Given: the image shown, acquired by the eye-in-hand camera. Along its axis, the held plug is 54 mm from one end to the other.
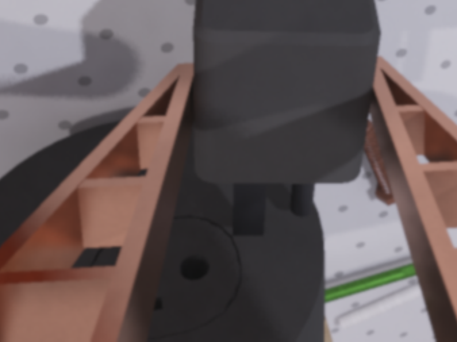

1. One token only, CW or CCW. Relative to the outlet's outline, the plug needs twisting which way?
CCW

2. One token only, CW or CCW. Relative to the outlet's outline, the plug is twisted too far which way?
CW

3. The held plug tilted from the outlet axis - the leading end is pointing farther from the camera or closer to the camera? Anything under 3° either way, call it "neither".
neither

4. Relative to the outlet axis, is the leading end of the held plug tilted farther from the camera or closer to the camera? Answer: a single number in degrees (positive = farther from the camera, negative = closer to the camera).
-2

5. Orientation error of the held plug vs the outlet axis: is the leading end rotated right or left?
left

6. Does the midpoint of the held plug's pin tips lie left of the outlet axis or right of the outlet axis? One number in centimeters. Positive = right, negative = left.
2.3

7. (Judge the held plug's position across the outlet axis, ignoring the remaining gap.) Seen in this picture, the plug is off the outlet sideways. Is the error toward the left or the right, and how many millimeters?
Toward the right, 23 mm

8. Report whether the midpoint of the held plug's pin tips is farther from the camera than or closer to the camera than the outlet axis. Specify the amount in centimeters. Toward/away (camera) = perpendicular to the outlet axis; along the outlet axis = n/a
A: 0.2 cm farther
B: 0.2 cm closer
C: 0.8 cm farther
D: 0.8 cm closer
C

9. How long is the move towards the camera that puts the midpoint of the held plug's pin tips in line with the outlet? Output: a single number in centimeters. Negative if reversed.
0.8
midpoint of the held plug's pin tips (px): (272, 209)
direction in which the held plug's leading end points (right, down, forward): [-0.09, 0.80, 0.59]
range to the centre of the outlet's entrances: 18.4 cm

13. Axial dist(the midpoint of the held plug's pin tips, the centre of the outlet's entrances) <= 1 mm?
no
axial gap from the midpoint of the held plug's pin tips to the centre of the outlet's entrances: 0.4 cm
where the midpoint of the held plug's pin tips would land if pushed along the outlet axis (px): (273, 222)
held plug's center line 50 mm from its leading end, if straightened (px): (262, 23)
